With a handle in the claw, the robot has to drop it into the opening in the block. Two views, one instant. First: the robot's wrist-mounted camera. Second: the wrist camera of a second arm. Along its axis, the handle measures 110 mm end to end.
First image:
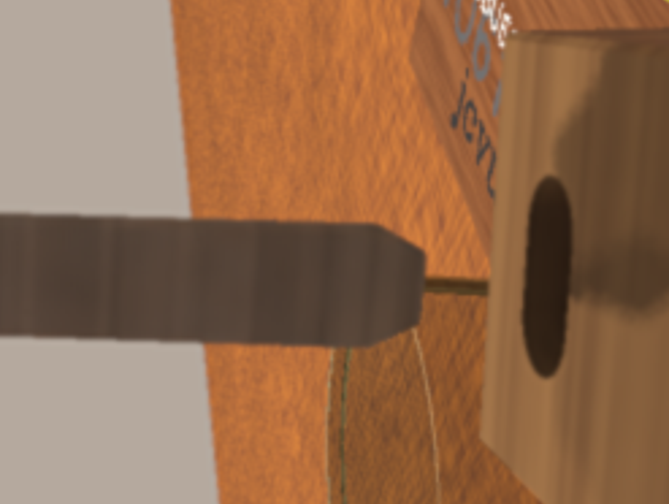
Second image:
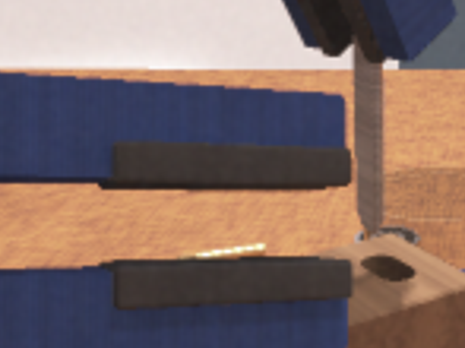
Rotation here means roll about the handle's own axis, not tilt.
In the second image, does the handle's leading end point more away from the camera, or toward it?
Away
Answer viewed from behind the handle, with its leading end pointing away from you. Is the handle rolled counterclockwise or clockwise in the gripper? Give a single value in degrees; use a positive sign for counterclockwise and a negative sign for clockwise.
-14
